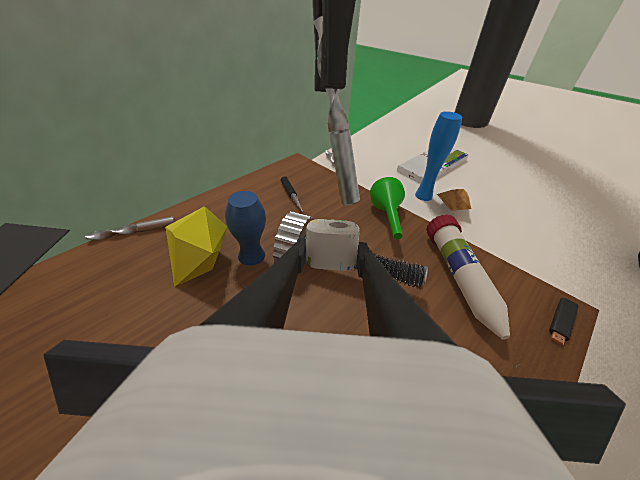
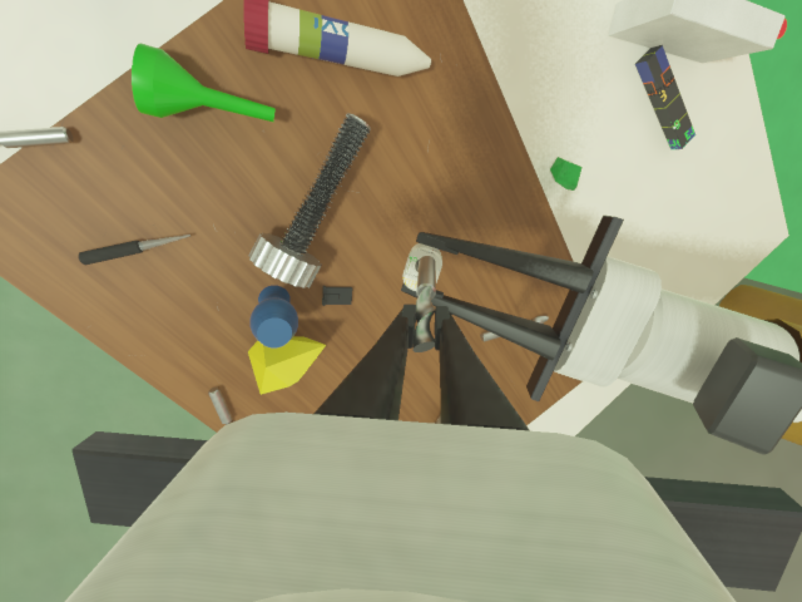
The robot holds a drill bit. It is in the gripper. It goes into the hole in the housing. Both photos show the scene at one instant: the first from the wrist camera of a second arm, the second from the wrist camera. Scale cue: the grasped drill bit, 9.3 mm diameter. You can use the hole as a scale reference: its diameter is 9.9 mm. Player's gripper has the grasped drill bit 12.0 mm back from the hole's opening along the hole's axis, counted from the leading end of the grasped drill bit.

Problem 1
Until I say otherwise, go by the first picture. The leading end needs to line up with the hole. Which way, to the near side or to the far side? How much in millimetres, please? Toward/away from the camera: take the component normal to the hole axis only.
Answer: far side, 0.7 mm
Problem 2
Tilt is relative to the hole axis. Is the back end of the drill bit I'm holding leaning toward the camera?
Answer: Yes.
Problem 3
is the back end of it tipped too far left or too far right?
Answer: left
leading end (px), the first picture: (350, 202)
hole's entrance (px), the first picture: (338, 225)
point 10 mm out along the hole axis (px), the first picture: (340, 205)
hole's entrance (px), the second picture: (423, 266)
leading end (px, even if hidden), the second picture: (427, 262)
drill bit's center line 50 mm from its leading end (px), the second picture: (425, 311)
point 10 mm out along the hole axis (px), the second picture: (422, 269)
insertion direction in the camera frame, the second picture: [0.08, -0.29, 0.96]
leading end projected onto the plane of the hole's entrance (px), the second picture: (427, 258)
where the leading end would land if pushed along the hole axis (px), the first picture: (348, 226)
